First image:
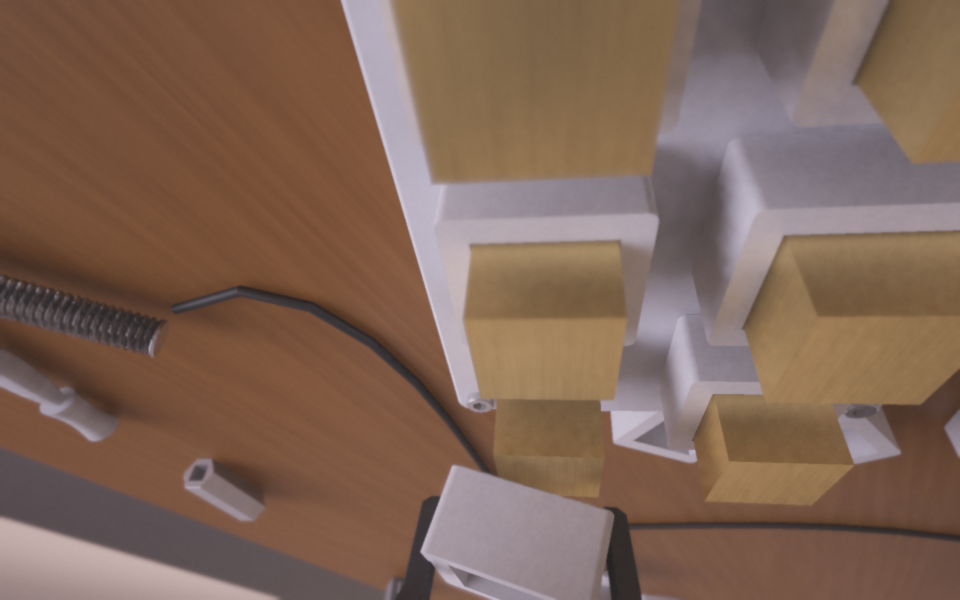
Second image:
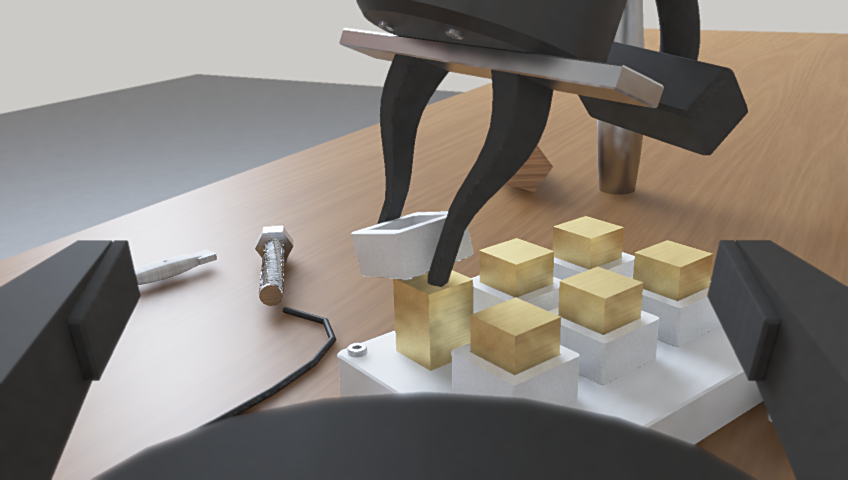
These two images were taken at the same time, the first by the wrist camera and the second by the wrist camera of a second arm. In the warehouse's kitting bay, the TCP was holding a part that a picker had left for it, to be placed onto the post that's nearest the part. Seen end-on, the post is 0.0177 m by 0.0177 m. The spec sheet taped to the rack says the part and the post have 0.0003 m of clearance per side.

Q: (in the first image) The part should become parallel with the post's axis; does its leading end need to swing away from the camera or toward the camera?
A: away
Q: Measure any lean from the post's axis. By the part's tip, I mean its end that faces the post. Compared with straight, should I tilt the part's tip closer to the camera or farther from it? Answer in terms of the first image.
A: Farther from the camera.
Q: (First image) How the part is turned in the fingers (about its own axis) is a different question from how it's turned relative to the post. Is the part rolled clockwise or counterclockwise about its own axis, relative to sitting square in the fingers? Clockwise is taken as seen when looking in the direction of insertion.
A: counterclockwise
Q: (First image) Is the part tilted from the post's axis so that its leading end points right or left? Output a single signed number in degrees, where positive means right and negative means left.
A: 15
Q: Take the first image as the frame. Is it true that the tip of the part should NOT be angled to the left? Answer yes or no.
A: no
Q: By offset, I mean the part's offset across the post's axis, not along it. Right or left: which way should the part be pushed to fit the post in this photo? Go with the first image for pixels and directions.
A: It should be pushed to the right.
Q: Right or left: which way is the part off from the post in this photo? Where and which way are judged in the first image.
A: It's off to the left.
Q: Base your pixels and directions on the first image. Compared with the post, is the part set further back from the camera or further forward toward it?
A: Further back
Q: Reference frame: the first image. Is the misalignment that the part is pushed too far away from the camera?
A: Yes
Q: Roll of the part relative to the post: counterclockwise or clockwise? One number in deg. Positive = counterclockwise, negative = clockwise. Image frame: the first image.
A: 0
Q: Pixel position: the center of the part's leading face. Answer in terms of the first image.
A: (532, 510)
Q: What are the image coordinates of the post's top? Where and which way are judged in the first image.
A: (548, 477)
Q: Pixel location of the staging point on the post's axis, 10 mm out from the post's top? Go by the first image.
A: (549, 537)
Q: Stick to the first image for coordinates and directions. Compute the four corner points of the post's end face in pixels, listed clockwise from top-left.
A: (493, 454), (604, 458), (598, 497), (502, 493)
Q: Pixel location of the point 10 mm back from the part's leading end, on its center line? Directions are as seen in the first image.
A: (516, 570)
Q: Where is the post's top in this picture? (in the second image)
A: (432, 278)
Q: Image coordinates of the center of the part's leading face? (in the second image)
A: (416, 265)
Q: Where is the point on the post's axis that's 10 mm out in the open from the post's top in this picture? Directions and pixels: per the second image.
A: (432, 248)
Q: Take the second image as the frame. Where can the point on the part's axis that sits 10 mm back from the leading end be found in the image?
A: (410, 234)
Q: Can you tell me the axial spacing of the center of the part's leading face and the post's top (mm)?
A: 5
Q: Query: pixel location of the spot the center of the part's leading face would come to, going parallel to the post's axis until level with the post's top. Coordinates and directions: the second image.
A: (417, 279)
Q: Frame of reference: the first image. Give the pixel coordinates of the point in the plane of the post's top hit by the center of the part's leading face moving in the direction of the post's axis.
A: (533, 485)
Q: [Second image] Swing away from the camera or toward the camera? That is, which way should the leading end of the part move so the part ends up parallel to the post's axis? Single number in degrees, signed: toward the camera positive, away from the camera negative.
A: -10
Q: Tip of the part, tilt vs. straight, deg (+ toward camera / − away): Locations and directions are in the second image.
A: 10°
